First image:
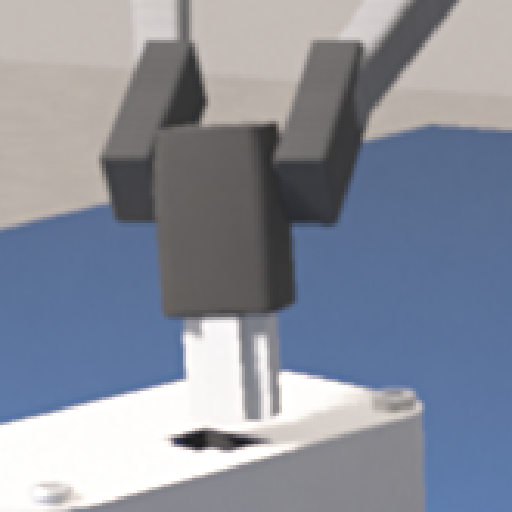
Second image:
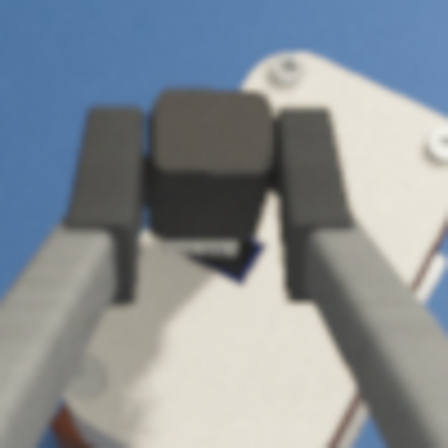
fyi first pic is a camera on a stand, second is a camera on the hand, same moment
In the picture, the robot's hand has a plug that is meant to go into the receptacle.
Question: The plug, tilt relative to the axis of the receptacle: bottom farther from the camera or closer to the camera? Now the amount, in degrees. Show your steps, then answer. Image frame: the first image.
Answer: If it were straight, the plug would be seen about 76° from end-on
It's seen about 83° from end-on
Its tail end leans 83 - 76 = 7° farther from the camera, so its bottom points closer to the camera
Final answer: closer, 7°
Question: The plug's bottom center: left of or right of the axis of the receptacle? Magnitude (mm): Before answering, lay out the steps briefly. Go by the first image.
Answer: Bottom at x=237, y=418, receptacle at x=216, y=439
Gap along the axis ≈ 3.3 mm
Pushed straight in, it lands at x=238, y=441
Its miss has a component of 21.6 px right
Scale that way ≈ 7.16 px/mm
Offset = 21.6 / 7.16 = 3.0 mm
Final answer: right, 3.0 mm
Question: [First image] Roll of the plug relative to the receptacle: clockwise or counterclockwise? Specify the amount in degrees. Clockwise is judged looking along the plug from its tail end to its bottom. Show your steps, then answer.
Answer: Across its bottom, its midline runs from x=197, y=420 to x=277, y=417
Matched to the receptacle, that would run from x=208, y=417 to x=266, y=421
So it's rolled about 30° counterclockwise
Final answer: counterclockwise, 30°
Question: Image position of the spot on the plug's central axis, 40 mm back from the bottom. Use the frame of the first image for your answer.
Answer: x=218, y=132
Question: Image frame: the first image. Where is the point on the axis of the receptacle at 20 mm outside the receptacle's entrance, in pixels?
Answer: x=211, y=299
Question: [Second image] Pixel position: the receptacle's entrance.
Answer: x=218, y=246
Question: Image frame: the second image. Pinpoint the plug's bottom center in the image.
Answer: x=198, y=234
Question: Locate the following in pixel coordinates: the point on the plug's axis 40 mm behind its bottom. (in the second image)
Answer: x=213, y=132
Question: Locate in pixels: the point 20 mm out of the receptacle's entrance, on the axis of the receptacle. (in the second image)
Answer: x=219, y=191
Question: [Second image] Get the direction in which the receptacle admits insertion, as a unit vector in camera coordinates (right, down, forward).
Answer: [-0.02, 0.49, 0.87]
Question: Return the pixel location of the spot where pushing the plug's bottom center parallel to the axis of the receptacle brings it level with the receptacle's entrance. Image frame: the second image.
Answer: x=198, y=243
